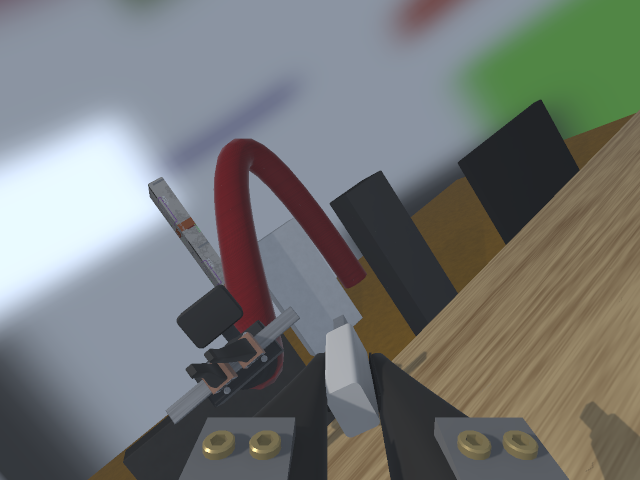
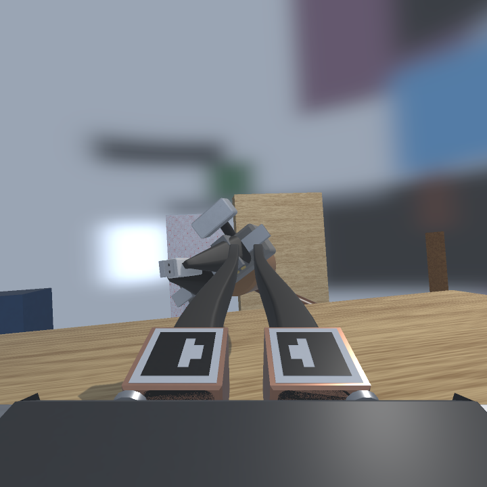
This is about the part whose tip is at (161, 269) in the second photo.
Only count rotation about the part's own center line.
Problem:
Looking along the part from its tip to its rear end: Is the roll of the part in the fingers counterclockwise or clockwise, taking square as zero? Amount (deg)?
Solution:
Clockwise, 28°
